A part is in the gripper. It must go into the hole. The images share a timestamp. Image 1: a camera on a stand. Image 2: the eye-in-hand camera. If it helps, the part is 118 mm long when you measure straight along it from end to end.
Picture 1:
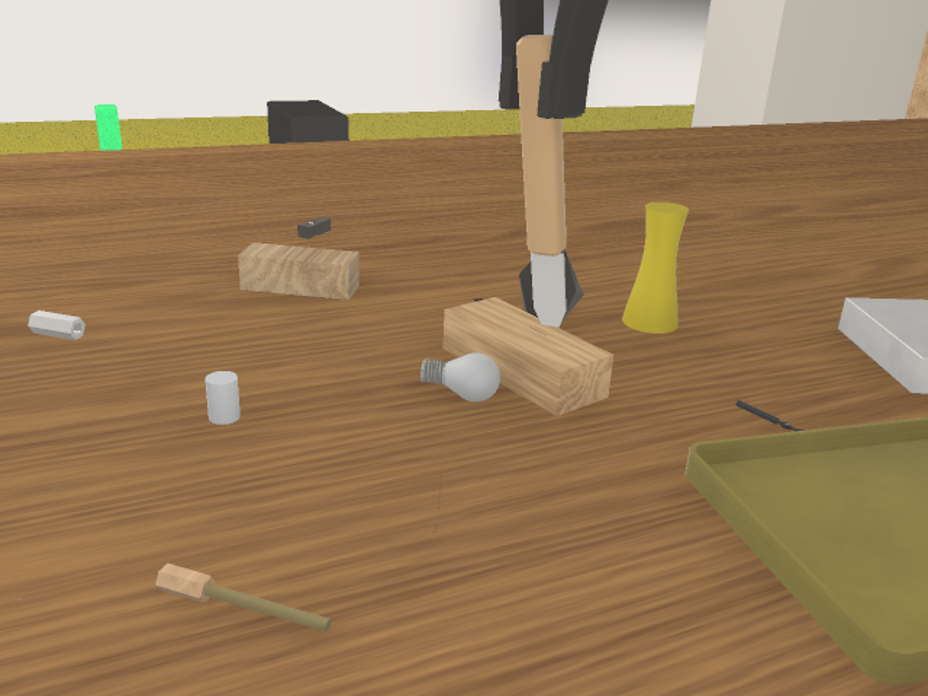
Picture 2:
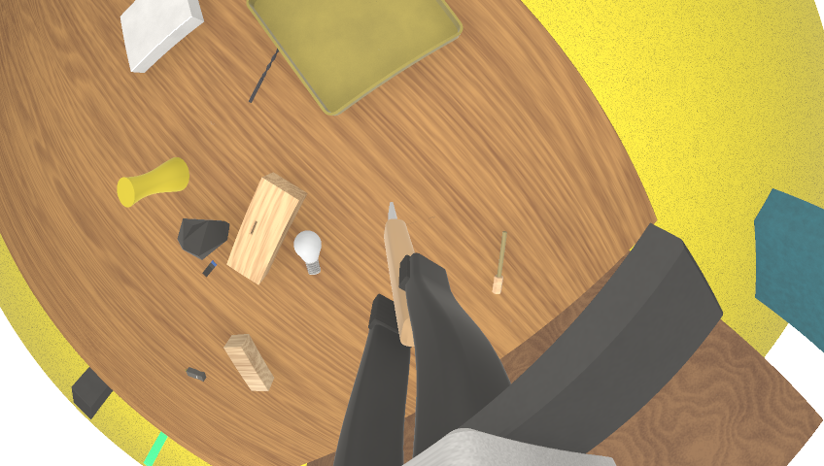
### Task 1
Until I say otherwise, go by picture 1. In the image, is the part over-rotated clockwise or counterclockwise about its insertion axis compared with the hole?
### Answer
counterclockwise
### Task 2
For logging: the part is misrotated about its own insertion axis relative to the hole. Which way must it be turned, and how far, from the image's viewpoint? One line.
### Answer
clockwise 24 degrees
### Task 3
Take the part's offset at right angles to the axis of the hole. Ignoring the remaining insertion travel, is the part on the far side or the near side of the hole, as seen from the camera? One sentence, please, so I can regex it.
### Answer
It is on the near side.
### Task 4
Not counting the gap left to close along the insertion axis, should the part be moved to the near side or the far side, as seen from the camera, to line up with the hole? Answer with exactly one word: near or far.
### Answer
far
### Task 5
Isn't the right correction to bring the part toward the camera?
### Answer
No
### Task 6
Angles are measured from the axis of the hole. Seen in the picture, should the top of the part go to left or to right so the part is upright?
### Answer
right
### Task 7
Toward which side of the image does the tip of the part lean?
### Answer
Right
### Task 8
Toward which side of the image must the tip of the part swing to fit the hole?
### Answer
Left
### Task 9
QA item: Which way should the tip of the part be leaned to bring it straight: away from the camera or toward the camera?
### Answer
The tip should be leaned 5° toward the camera.
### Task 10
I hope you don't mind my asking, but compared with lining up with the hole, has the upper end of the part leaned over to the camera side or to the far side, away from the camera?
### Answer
Camera side
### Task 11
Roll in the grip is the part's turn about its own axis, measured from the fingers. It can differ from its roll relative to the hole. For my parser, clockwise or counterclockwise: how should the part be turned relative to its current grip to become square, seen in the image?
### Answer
clockwise
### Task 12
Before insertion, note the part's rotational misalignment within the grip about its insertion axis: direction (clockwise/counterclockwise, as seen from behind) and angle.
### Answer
Counterclockwise, 24°
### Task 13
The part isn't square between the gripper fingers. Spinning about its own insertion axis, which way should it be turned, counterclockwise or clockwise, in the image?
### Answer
clockwise
